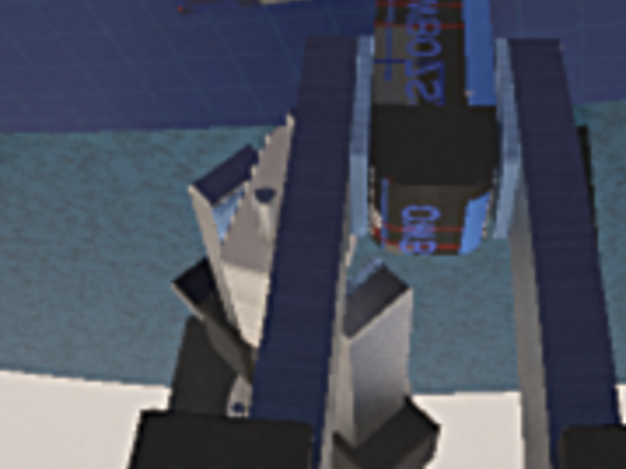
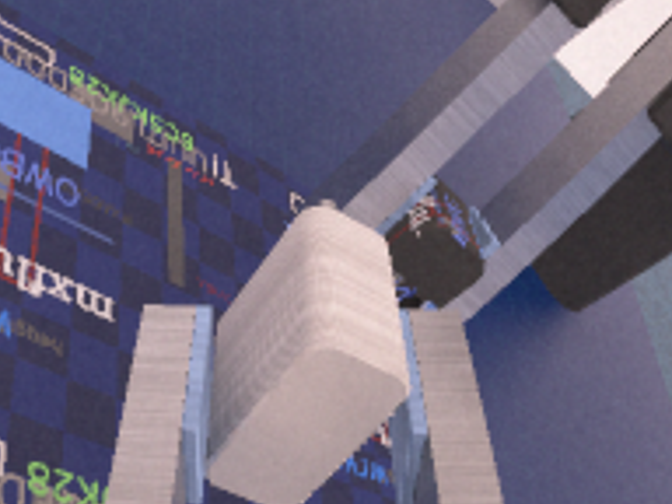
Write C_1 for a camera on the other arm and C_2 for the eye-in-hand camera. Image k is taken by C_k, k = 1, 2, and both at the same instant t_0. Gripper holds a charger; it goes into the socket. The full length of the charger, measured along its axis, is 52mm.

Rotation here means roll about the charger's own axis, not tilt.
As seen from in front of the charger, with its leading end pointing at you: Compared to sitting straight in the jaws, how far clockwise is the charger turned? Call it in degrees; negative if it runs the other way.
-30
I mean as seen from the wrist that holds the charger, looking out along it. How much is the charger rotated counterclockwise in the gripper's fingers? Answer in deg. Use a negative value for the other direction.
-30
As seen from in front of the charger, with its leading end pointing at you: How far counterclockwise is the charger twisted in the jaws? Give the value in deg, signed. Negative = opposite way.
30
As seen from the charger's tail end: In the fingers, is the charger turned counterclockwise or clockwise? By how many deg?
Clockwise, 30°
